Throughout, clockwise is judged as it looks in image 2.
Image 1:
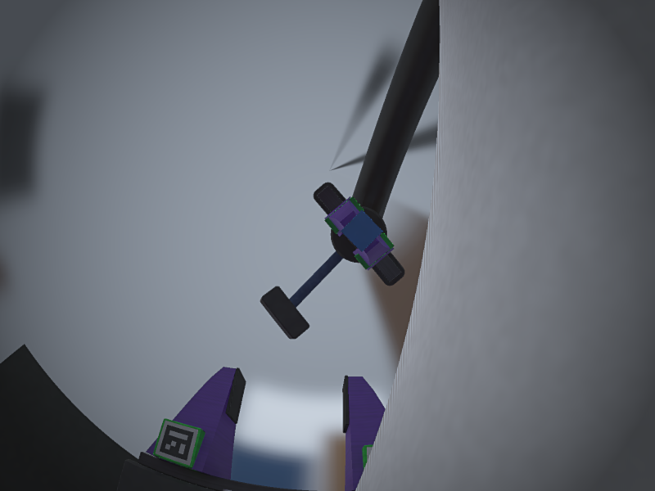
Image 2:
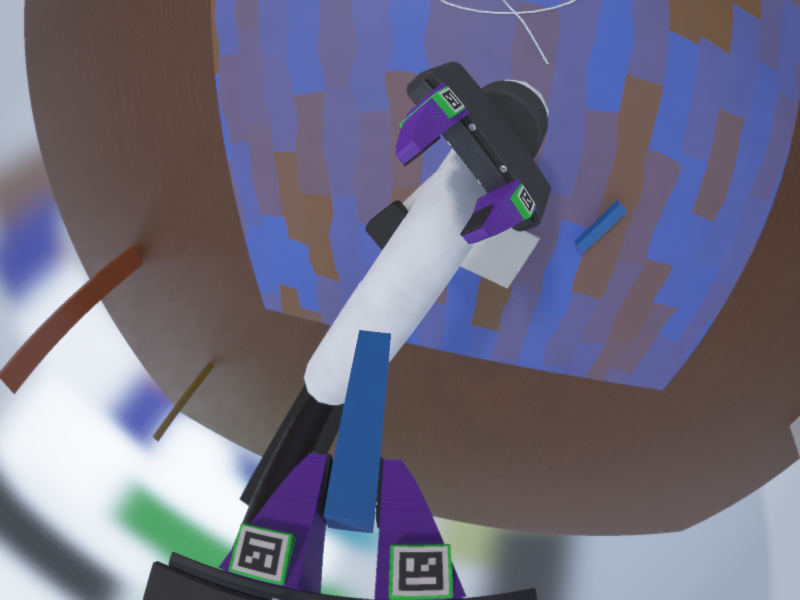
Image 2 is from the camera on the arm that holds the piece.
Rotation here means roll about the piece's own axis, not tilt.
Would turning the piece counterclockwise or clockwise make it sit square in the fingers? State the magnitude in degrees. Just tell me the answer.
5° counterclockwise

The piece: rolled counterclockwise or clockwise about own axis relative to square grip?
clockwise

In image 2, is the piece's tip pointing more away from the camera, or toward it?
away
